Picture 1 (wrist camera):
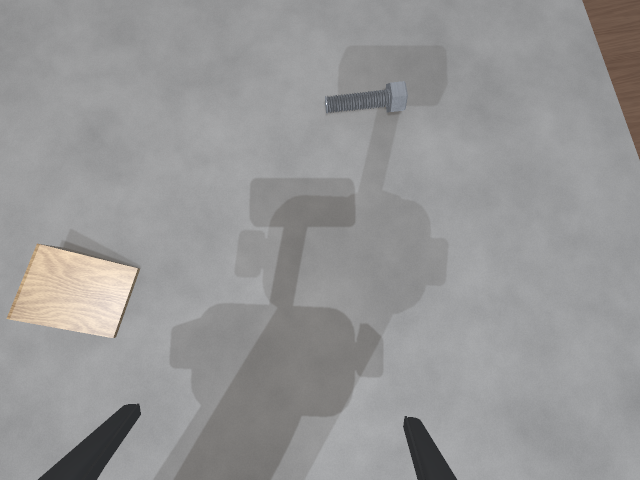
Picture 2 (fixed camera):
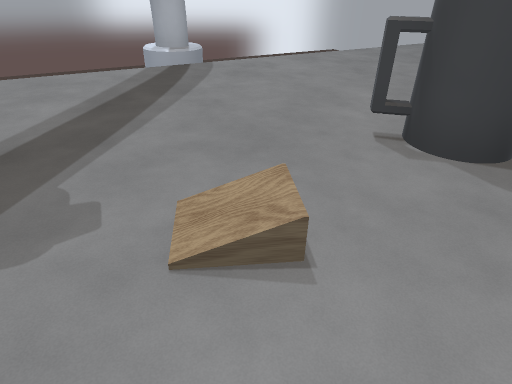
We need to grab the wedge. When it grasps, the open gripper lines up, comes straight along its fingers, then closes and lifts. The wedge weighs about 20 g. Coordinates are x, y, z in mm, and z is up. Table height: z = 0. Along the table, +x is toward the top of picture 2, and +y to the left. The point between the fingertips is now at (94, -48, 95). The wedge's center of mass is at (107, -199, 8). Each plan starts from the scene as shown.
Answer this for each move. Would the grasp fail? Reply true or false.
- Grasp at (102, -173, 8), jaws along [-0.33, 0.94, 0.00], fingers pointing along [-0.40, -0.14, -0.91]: true
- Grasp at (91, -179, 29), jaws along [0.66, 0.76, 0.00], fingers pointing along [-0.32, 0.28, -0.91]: true
